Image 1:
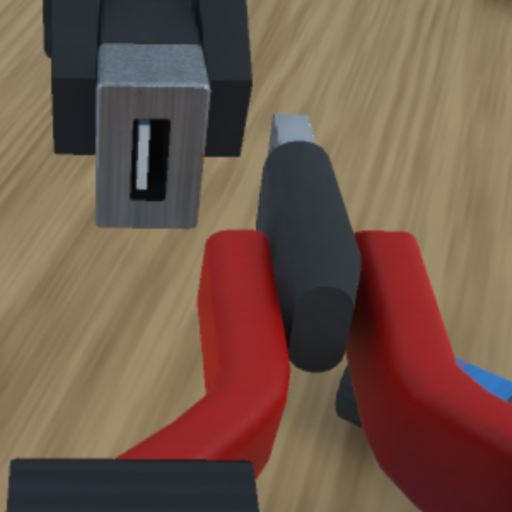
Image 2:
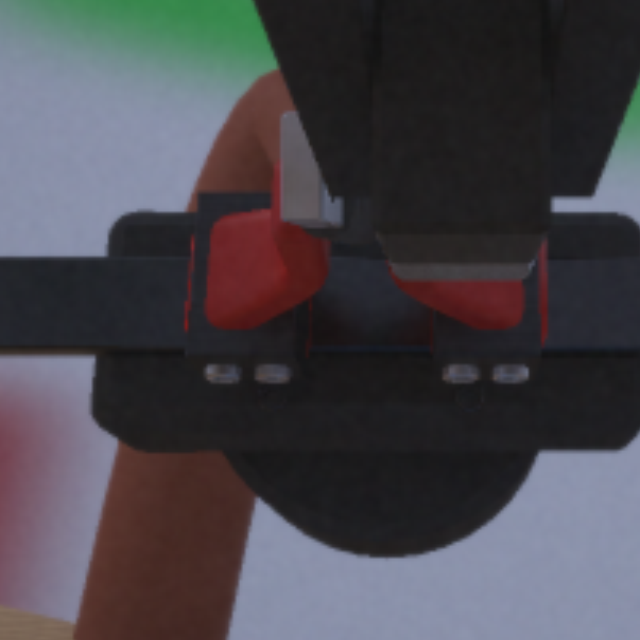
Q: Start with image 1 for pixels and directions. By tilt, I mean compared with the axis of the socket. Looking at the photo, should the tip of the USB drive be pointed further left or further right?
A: It should be pointed further left.

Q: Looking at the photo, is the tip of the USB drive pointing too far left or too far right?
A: It's pointing too far right.

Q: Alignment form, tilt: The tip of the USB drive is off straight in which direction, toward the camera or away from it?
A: The tip is off straight by 7° away from the camera.

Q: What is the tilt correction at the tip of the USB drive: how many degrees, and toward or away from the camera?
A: 7° toward the camera

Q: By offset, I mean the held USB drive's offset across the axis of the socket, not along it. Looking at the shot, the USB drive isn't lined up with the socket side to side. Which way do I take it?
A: Left

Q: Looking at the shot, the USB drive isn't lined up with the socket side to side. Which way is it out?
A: Right
